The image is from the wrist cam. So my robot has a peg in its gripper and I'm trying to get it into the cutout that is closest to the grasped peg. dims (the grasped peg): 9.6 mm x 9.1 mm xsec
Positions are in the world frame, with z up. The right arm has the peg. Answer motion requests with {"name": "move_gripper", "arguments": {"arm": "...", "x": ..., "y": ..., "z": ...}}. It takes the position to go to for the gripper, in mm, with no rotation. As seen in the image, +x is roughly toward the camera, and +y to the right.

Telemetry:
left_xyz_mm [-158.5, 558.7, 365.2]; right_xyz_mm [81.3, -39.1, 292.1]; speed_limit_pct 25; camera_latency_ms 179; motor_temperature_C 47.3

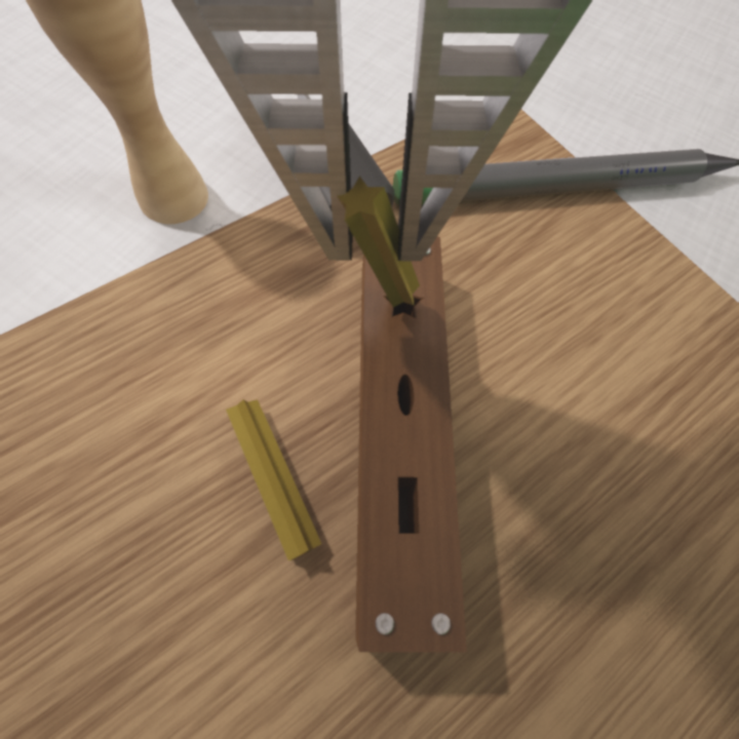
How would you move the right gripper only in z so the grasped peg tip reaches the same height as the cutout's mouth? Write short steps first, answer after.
Now at [81.3, -39.1, 292.1]
Move by [0.0, 0.0, -5.4]
x: 81.3 + 0.0 = 81.3
y: -39.1 + 0.0 = -39.1
z: 292.1 - 5.4 = 286.7
Final answer: {"name": "move_gripper", "arguments": {"arm": "right", "x": 81.3, "y": -39.1, "z": 286.7}}
